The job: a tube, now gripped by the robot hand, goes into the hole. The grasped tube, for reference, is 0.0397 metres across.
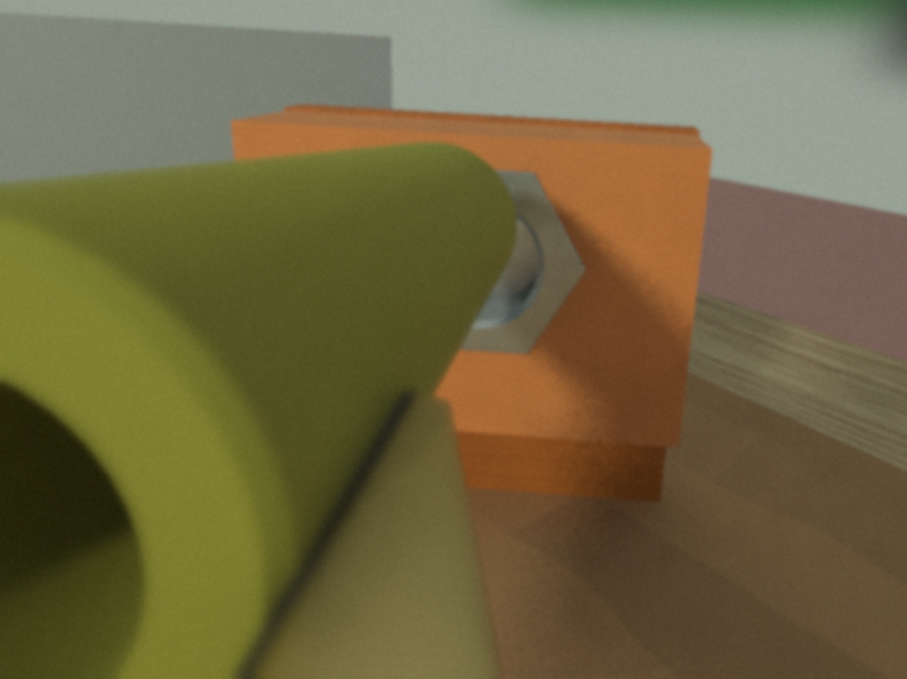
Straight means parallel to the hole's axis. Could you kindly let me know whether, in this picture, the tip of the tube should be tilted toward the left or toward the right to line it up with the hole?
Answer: The tip should be tilted toward the right.
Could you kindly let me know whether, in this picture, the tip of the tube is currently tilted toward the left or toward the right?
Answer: The tip is tilted toward the left.
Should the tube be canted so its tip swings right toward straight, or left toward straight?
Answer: Right
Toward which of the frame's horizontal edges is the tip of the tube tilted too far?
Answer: Toward the bottom edge
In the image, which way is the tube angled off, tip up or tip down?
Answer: Tip down
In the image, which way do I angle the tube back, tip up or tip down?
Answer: Tip up
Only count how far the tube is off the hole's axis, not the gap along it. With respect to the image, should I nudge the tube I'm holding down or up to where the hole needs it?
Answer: down
